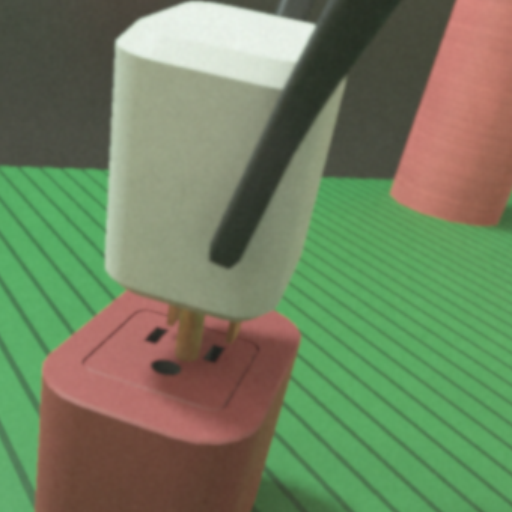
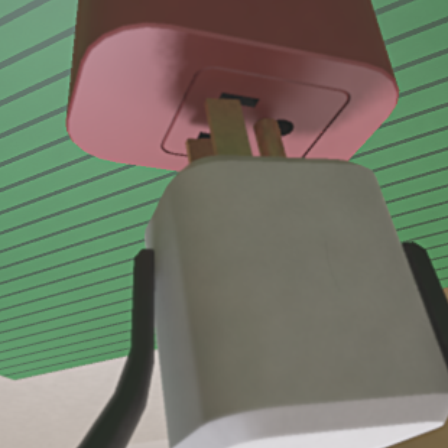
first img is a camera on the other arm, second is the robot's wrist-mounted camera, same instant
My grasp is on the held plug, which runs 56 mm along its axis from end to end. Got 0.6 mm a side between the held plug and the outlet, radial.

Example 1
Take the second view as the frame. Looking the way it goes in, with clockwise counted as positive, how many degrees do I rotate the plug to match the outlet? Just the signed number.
+2

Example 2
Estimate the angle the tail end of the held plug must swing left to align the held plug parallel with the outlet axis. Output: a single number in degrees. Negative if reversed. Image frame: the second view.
6

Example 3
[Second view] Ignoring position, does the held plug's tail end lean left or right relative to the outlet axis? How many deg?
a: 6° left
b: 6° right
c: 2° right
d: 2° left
b

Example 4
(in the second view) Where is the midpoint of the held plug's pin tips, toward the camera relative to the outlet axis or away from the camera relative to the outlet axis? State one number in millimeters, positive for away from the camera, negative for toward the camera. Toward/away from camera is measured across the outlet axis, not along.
-3.9

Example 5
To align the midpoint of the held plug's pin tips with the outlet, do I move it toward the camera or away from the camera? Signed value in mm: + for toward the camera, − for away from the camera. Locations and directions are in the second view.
-3.9

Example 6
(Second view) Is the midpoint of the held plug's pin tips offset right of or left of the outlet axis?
Left

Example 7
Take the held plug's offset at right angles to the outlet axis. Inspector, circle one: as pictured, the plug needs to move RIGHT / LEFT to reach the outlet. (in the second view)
Right

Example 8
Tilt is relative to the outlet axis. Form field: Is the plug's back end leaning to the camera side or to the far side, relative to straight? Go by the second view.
The back end leans 3° to the far side.

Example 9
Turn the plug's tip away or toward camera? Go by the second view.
away

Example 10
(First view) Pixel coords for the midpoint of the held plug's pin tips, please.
[195, 340]

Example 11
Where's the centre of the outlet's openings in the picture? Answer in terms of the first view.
[176, 354]

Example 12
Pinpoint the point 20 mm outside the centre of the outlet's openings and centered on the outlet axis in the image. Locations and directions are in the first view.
[193, 259]

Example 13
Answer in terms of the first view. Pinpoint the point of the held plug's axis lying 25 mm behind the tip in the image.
[214, 224]

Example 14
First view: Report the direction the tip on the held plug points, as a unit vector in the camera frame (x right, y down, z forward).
[-0.14, 0.77, 0.63]

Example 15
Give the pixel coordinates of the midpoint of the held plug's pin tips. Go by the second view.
[236, 121]

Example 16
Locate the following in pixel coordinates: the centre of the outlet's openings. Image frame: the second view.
[251, 124]

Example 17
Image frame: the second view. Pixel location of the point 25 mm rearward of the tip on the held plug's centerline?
[264, 242]

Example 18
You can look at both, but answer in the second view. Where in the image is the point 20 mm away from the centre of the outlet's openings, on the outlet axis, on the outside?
[262, 214]

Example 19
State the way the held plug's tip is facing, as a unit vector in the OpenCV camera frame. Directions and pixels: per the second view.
[-0.12, -0.80, 0.58]

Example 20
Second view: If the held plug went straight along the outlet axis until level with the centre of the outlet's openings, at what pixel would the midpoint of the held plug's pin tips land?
[235, 113]

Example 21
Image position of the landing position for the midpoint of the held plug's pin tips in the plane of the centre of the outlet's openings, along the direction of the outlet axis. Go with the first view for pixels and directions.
[194, 349]

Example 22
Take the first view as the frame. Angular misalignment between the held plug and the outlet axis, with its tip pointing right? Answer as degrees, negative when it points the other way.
2

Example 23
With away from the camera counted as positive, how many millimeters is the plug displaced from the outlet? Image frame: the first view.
3.5 mm

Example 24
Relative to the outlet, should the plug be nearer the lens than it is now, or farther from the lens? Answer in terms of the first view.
Nearer
